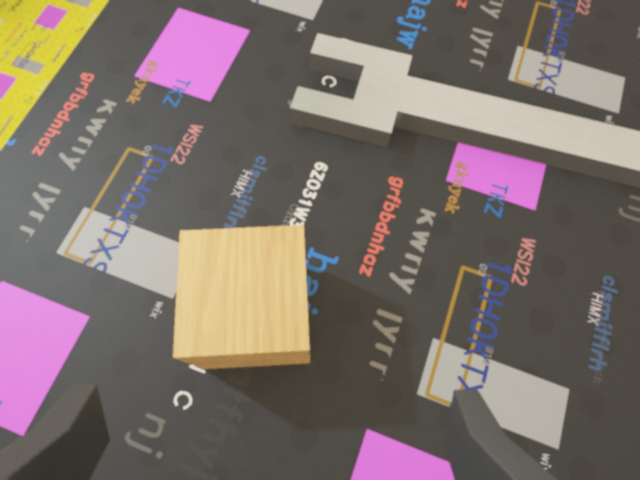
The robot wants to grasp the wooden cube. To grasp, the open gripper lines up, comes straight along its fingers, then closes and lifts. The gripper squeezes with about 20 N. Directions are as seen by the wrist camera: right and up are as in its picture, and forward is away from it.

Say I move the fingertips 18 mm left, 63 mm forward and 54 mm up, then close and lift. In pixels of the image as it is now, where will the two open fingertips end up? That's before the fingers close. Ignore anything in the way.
(131, 225) and (362, 230)

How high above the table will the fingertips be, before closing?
44 mm

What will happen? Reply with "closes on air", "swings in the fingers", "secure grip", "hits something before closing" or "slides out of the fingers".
secure grip

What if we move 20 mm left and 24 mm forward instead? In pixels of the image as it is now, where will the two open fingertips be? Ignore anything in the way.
(76, 386) and (368, 390)

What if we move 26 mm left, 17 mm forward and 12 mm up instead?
(45, 356) and (350, 361)

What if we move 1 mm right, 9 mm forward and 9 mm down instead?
(122, 433) and (442, 437)
